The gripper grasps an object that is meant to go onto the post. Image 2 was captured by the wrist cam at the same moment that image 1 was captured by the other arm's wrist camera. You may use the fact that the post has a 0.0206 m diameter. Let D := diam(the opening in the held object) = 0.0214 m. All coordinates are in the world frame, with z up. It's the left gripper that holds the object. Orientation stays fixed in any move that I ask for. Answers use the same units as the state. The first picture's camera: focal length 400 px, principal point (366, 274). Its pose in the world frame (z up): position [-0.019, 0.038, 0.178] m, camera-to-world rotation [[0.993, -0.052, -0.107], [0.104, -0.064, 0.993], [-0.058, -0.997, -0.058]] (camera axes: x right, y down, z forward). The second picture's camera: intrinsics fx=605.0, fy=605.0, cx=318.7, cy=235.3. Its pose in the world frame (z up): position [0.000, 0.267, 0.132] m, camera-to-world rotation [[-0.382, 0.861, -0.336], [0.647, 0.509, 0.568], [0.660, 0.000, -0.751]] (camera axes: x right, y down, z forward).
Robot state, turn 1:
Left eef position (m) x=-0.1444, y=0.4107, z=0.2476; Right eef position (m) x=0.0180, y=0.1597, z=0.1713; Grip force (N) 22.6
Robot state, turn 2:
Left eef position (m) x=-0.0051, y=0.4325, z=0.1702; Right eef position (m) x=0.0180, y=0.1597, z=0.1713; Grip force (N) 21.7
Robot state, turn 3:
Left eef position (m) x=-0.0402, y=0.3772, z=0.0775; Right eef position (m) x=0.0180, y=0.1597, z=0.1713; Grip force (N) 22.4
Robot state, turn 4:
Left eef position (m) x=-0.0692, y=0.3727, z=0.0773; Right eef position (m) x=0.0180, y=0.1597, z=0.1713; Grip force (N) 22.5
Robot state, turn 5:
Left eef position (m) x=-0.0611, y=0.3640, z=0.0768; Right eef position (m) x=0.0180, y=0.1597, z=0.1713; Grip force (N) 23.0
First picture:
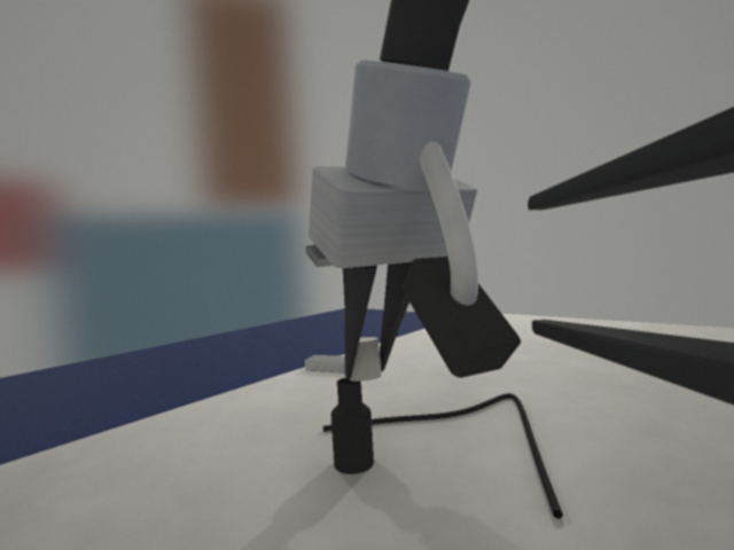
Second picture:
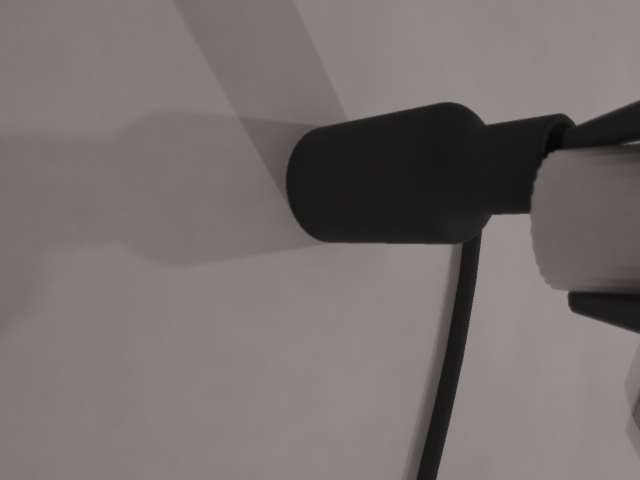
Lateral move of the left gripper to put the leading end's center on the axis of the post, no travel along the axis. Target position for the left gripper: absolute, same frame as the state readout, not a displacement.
x=-0.0750, y=0.3638, z=0.0768

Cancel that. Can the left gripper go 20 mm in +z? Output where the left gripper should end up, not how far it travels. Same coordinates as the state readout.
x=-0.0611, y=0.3640, z=0.0968

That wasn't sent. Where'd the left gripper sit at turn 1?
x=-0.1444, y=0.4107, z=0.2476

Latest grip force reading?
23.0 N
